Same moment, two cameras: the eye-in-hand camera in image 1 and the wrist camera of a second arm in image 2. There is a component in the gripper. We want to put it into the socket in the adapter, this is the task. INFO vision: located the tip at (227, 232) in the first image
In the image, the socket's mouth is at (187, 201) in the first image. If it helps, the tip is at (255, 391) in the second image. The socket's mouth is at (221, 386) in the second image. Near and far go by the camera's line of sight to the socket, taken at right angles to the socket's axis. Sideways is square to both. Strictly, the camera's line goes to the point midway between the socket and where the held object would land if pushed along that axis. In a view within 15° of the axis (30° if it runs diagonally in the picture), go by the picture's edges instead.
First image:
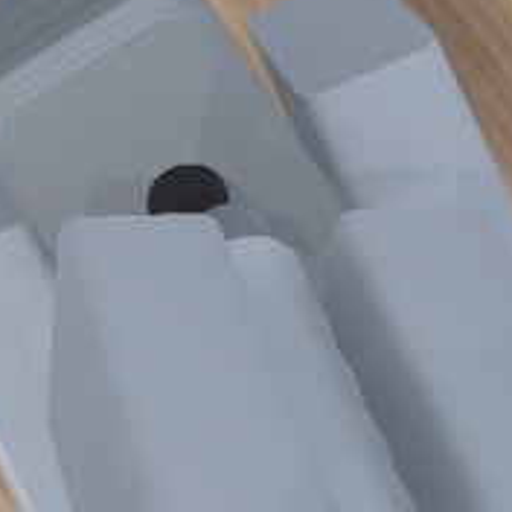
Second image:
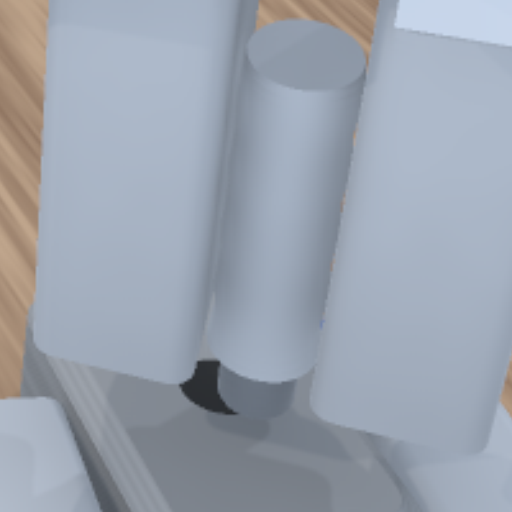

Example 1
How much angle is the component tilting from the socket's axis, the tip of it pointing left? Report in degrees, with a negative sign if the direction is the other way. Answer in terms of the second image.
-1
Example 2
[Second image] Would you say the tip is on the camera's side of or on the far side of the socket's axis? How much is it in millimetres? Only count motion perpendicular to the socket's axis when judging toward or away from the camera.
2 mm to the camera's side
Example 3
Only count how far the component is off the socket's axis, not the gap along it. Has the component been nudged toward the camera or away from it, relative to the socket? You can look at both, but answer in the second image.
Toward it
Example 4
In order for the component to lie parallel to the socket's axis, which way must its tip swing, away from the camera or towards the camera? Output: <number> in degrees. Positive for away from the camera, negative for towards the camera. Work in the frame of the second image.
-9
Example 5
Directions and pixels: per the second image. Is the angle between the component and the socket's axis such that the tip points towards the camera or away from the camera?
away
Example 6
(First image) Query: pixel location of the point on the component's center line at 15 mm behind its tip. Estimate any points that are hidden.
(284, 363)
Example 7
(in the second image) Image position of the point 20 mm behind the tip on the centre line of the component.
(283, 205)
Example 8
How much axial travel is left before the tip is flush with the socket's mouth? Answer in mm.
2 mm
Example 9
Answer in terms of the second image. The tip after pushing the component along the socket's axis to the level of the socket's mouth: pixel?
(252, 409)
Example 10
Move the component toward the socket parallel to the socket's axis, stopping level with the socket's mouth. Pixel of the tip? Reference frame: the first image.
(221, 221)
